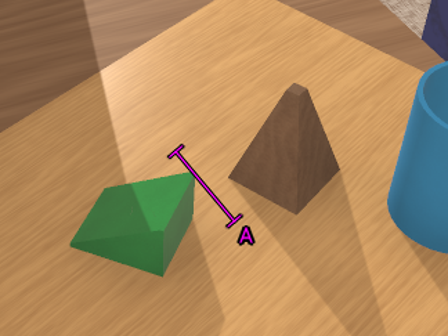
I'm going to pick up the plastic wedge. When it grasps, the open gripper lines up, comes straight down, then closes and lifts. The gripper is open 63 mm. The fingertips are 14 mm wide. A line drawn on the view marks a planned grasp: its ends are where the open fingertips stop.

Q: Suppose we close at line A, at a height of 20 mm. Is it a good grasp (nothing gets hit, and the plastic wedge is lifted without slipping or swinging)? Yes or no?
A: No
